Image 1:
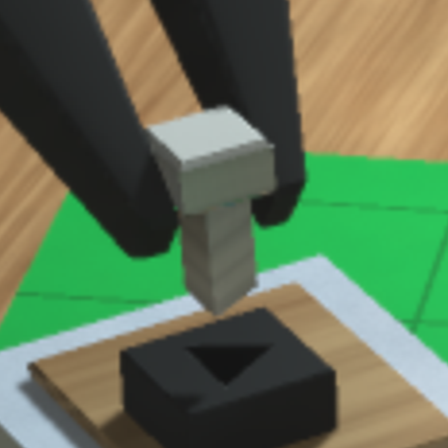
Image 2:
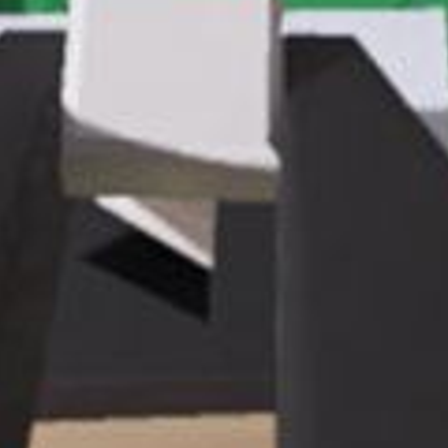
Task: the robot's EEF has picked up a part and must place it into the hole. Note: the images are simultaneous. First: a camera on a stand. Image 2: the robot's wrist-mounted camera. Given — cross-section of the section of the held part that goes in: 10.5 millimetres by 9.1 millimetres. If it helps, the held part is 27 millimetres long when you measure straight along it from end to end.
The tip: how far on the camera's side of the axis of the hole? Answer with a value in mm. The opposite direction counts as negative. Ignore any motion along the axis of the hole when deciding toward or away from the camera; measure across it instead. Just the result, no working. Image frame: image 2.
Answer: 0.0
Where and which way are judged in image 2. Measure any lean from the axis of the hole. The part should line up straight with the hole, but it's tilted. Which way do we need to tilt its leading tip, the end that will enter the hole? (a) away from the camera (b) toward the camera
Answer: b
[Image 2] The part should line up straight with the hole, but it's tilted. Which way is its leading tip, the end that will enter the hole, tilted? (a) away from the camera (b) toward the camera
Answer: a
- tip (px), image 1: (219, 301)
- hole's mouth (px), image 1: (227, 359)
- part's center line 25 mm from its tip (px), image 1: (205, 144)
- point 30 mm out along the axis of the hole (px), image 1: (217, 174)
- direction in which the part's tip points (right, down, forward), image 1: [0.03, 0.88, 0.47]
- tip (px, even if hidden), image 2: (174, 205)
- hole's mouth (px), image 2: (168, 253)
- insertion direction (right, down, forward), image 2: [-0.09, 0.52, 0.85]
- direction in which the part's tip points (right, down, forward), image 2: [-0.11, 0.49, 0.87]
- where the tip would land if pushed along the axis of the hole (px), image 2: (177, 252)
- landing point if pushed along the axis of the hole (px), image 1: (222, 360)
